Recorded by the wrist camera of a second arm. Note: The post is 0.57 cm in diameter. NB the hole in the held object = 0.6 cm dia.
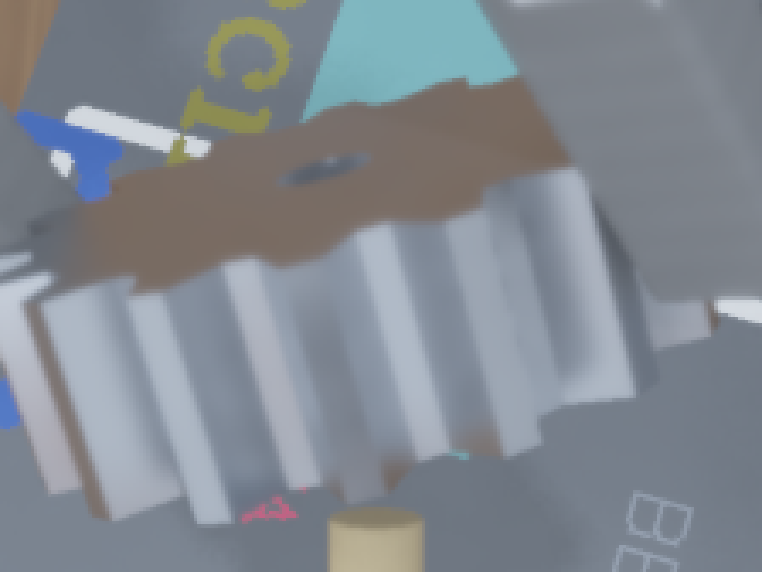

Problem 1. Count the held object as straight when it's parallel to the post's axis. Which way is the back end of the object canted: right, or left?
It's canted left.

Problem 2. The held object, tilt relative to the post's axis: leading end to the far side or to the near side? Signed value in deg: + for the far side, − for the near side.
9.4

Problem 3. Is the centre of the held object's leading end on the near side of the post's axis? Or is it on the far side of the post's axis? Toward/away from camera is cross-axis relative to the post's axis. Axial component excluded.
far side

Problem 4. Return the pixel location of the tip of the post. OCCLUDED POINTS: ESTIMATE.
(376, 518)

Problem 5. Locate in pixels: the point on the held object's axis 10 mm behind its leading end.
(336, 214)

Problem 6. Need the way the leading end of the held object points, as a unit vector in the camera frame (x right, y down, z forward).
[0.26, 0.92, 0.30]

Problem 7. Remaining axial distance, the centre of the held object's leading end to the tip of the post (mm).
8.8 mm

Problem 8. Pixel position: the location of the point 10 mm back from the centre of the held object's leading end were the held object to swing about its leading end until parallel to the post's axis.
(378, 204)

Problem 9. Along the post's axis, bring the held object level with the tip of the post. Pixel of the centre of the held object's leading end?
(378, 505)

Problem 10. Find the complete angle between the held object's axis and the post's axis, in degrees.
17.5 degrees
